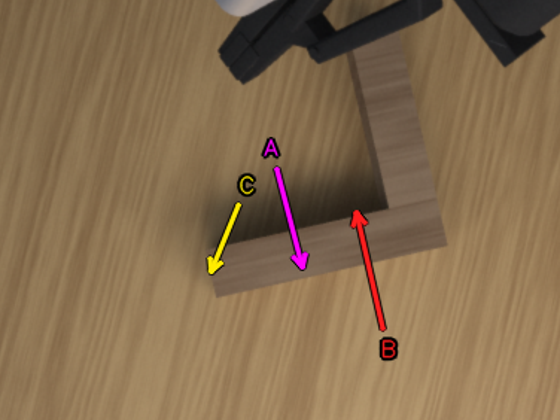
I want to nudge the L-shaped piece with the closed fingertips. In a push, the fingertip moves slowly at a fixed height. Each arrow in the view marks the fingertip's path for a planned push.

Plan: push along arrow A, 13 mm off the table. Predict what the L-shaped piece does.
It slides, and turns counterclockwise by about 20° (seen from above).
